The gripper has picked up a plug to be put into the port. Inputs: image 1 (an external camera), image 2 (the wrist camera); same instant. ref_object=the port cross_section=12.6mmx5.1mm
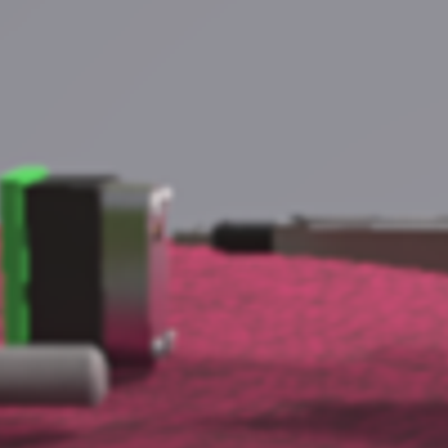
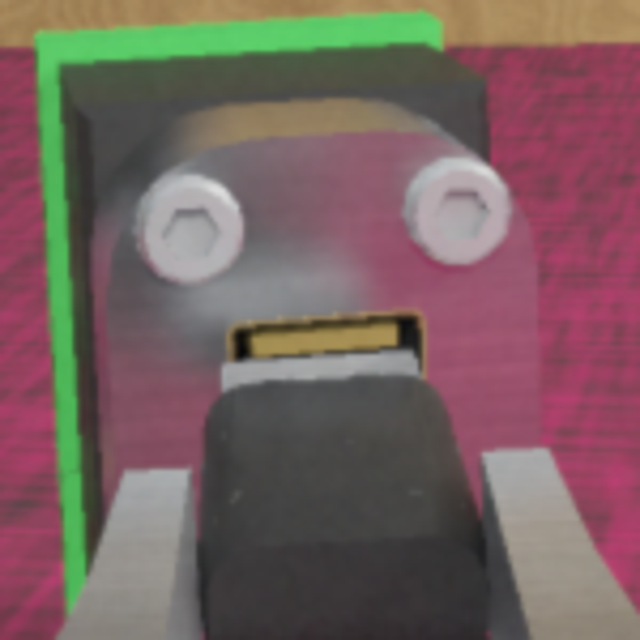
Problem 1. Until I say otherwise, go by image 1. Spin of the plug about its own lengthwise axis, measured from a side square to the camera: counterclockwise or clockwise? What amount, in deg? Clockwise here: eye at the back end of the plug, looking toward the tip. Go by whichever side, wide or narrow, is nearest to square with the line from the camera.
Unclear from this view: probably between 6 deg clockwise and 46 deg counterclockwise. A closer look or another angle would help.
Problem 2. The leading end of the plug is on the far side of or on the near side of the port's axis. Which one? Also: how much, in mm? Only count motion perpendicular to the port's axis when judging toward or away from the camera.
1.5 mm to the near side
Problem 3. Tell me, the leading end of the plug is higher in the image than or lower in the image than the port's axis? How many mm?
0.5 mm lower
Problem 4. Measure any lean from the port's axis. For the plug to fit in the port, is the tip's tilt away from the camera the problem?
Yes
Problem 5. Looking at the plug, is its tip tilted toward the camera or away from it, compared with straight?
away
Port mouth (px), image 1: (158, 233)
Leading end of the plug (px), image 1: (178, 235)
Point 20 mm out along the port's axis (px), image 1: (225, 235)
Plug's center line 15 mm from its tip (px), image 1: (227, 237)
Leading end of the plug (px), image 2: (320, 390)
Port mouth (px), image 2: (327, 357)
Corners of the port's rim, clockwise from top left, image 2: (230, 327), (420, 312), (422, 387), (234, 402)
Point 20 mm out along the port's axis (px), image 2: (387, 450)
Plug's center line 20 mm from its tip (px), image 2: (332, 493)
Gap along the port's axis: 6.3 mm
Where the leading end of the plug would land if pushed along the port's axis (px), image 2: (303, 363)
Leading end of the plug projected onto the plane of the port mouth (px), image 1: (157, 235)
